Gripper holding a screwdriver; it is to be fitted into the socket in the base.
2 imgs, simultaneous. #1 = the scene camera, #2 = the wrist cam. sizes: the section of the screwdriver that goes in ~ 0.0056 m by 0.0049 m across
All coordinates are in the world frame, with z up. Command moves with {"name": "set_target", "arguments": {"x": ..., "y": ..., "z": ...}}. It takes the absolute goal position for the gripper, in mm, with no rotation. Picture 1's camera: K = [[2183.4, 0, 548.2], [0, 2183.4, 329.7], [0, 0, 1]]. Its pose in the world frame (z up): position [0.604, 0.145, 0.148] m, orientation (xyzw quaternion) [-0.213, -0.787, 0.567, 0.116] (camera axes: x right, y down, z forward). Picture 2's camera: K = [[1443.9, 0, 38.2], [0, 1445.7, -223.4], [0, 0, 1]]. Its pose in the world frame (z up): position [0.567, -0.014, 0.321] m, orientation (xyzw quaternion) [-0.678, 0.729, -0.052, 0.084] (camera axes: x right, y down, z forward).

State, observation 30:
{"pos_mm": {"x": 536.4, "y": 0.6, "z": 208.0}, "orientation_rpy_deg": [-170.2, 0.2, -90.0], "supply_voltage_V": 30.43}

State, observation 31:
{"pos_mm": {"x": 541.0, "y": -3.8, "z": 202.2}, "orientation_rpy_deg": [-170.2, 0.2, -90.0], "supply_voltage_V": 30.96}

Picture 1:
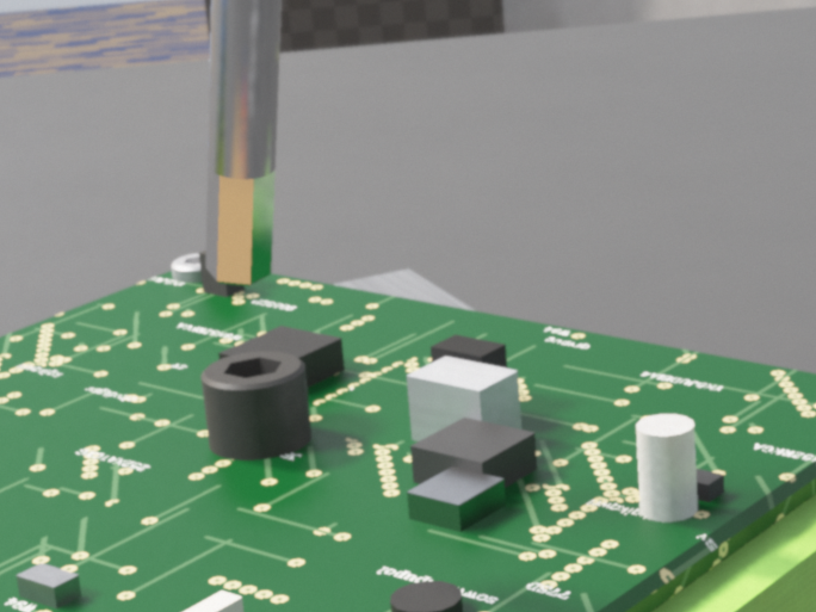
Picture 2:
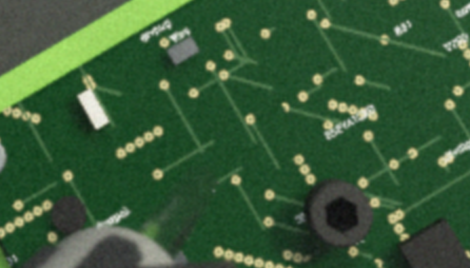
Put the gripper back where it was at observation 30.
{"name": "set_target", "arguments": {"x": 536.4, "y": 0.6, "z": 208.0}}
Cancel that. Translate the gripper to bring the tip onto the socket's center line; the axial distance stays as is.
{"name": "set_target", "arguments": {"x": 533.0, "y": -26.8, "z": 202.2}}
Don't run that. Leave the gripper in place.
{"name": "set_target", "arguments": {"x": 541.0, "y": -3.8, "z": 202.2}}
